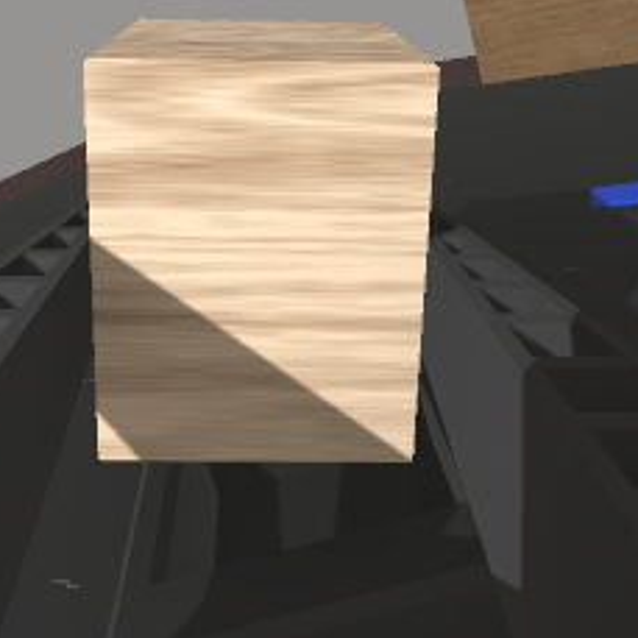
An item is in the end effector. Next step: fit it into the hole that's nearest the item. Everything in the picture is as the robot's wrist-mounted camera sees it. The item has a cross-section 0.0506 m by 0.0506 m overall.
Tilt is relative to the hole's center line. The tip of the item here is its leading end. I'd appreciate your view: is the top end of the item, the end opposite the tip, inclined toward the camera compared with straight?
Yes
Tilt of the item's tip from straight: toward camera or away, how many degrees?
Away, 5°
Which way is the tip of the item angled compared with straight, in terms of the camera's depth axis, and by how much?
Away from the camera, 5°
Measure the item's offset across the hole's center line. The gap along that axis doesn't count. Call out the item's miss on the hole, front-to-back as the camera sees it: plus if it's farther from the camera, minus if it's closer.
+2 mm
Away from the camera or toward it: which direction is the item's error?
Away from the camera.
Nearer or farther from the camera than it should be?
farther
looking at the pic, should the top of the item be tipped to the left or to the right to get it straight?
left
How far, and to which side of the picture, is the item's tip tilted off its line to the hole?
16° to the left
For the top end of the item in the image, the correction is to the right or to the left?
left
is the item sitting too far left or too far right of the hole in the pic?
too far left
